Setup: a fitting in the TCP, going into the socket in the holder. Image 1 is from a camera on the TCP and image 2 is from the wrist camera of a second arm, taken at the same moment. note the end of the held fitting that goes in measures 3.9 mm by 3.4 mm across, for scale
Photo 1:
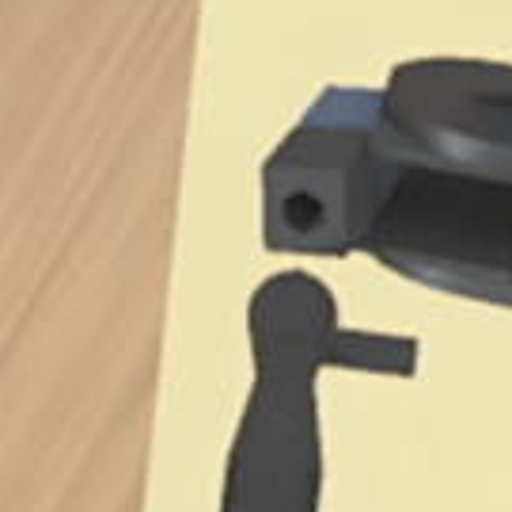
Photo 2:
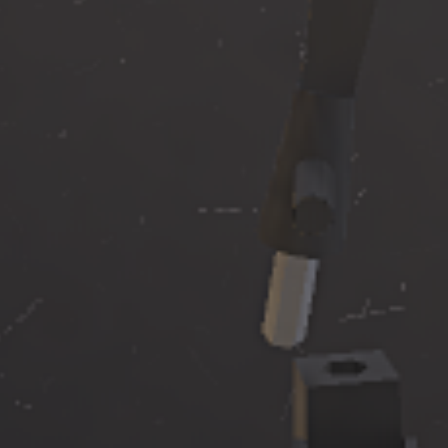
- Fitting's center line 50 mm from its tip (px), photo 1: [270, 494]

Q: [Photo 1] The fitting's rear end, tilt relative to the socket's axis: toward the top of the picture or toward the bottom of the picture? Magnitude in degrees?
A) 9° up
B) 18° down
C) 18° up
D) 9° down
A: A

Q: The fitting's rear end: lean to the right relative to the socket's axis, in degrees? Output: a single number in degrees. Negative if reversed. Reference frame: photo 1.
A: 14
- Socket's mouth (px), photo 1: [303, 212]
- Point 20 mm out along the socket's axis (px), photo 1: [234, 305]

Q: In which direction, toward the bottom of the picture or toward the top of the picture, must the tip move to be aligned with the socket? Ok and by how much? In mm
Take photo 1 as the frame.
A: Up, 6 mm

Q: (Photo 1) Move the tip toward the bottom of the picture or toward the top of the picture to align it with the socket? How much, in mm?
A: Up, 6 mm
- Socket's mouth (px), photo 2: [345, 367]
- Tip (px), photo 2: [283, 337]
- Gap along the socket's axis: 3 mm
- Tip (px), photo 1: [296, 285]
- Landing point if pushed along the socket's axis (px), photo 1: [305, 270]
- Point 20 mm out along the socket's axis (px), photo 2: [340, 140]
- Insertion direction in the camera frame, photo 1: [0.25, -0.25, 0.94]
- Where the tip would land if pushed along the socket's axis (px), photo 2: [283, 373]

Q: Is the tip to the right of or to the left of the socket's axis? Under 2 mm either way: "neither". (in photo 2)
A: Left

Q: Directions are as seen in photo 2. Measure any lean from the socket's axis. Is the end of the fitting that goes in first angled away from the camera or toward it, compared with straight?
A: away
